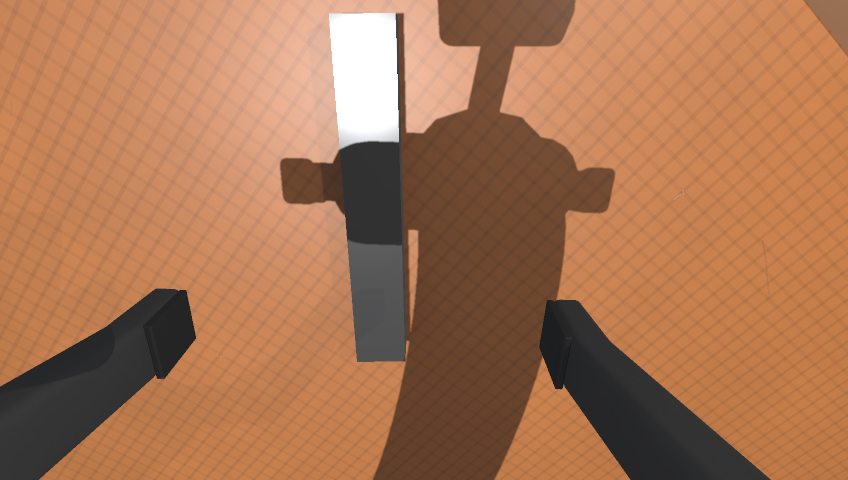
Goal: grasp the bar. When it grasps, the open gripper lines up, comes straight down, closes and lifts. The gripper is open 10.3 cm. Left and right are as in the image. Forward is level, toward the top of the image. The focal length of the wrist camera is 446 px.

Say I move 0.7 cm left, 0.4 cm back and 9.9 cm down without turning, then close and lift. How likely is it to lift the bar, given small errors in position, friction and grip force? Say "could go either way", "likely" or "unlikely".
could go either way
